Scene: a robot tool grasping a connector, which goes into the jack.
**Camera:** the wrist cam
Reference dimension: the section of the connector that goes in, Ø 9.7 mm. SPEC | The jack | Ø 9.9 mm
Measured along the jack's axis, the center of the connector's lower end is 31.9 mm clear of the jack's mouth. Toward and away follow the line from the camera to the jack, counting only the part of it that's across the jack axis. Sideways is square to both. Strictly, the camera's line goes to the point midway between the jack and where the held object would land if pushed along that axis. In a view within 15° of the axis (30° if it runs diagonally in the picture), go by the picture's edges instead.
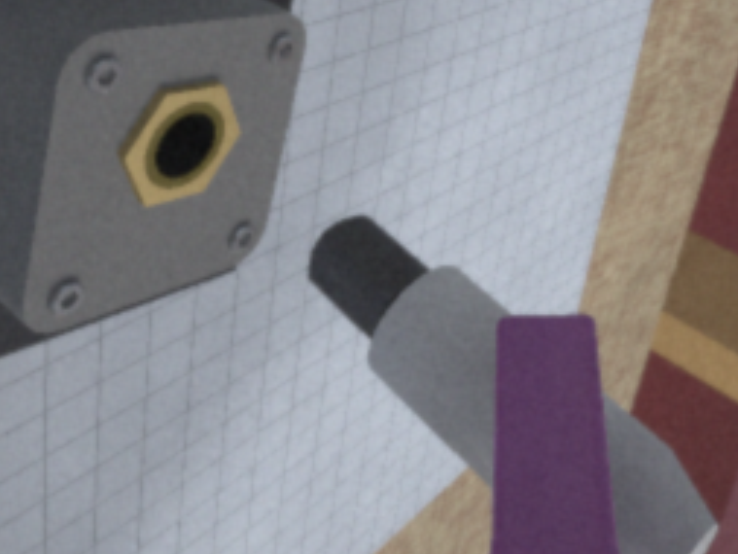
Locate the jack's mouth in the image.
(185, 145)

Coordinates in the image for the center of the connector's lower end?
(333, 243)

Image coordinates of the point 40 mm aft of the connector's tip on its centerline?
(604, 491)

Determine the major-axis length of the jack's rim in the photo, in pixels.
77 px

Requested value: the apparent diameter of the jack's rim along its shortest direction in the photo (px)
49 px

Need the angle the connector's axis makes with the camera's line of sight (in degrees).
60 degrees

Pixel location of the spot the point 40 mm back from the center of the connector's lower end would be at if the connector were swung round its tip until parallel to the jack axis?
(631, 442)

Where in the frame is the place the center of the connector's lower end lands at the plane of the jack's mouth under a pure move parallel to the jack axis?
(164, 129)

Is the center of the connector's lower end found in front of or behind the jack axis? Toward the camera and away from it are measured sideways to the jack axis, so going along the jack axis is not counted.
In front

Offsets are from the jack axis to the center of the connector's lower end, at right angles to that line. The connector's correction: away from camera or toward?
Away from the camera.

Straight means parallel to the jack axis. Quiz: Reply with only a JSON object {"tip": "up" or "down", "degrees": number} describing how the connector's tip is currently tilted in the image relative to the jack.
{"tip": "up", "degrees": 7}
